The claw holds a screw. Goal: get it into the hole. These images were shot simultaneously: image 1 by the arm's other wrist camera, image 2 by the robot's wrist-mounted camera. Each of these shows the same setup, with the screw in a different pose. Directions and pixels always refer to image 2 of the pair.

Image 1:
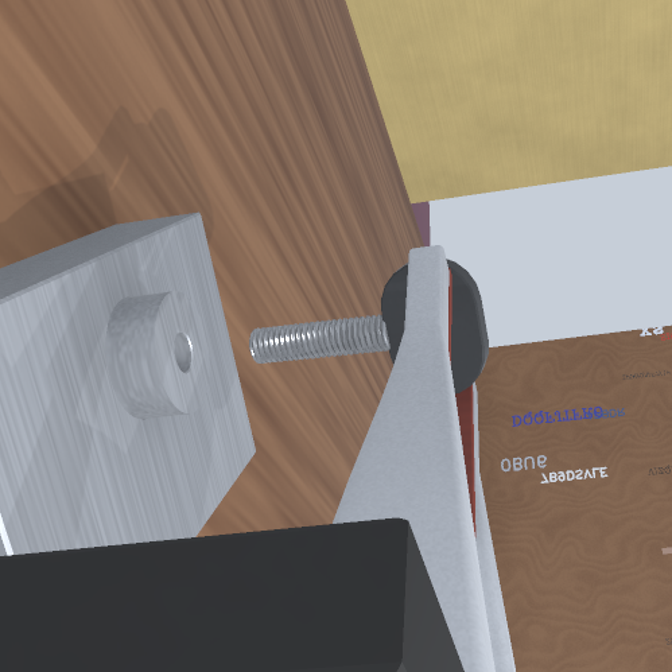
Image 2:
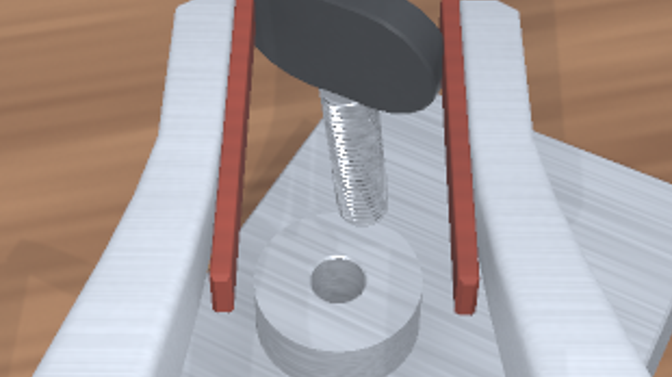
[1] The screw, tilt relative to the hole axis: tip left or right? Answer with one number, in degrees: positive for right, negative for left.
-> 4.7
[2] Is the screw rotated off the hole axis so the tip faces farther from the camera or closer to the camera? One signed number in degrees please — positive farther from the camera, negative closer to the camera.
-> 6.7
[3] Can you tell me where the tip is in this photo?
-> [363, 205]

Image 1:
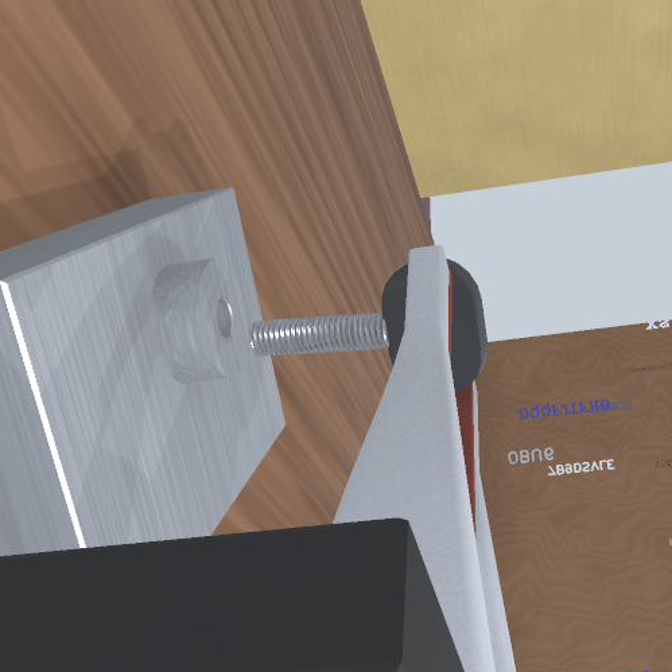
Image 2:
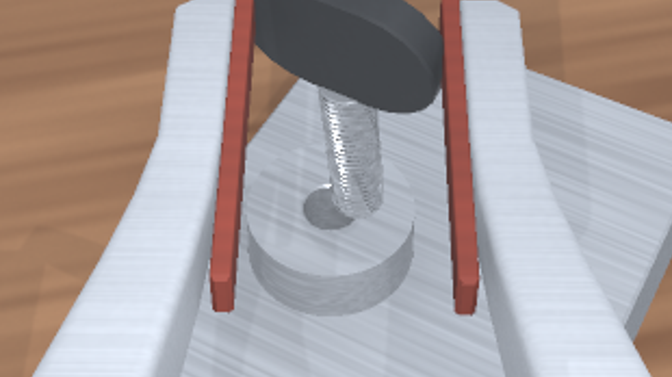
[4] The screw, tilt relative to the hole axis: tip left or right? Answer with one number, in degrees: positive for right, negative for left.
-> 3.8
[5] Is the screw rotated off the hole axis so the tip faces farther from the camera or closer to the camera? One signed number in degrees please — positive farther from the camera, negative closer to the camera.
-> 8.8
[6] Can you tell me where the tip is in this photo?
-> [358, 196]
